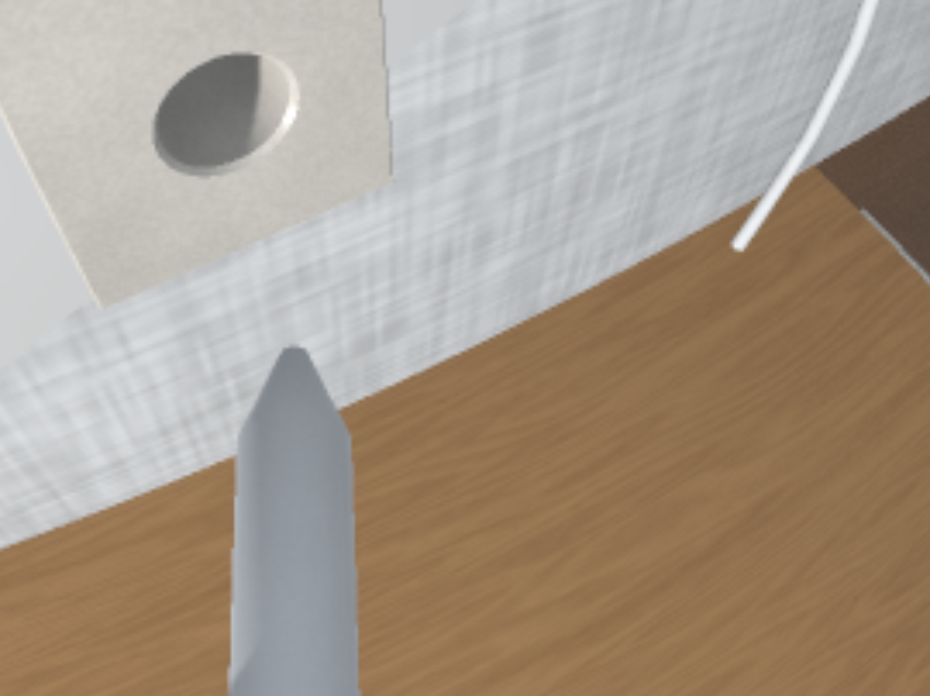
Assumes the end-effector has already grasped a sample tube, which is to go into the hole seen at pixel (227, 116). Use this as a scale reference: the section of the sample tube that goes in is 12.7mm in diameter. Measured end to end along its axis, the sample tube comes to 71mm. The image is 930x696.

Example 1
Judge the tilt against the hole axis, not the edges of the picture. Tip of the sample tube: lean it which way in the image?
Left

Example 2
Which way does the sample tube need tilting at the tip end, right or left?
Left

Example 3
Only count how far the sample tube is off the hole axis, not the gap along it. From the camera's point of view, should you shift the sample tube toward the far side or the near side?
The near side

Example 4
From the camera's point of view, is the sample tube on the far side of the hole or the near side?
The far side

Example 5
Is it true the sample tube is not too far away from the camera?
No
